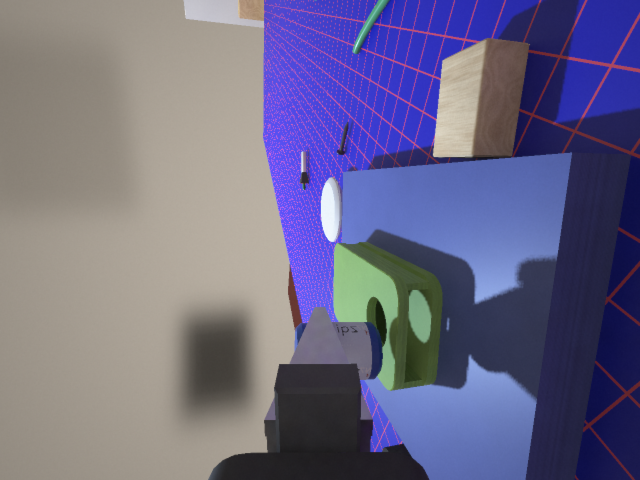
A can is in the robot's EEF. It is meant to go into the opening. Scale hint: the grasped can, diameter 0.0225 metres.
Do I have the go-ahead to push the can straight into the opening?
Not yet. Tilt the can's rear end 4.7° toward the bottom of the picture and 4.5° nearer to the camera, pivoting on its leading end. Shift the can 11.5 mm toward the top of the picture and 14.0 mm further from the camera. Then push it straight in.
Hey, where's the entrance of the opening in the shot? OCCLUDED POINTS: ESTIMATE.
(375, 322)
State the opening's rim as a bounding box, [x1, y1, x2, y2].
[366, 296, 386, 348]
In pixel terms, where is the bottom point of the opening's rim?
(379, 348)
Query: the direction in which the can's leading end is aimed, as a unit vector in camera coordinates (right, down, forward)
[0.99, 0.02, 0.13]
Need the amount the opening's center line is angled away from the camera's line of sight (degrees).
68.1
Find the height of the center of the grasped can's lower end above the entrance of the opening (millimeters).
7.6
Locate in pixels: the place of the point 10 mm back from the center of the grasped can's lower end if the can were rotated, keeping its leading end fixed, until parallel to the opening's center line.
(352, 352)
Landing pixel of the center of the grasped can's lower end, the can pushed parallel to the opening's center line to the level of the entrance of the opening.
(392, 347)
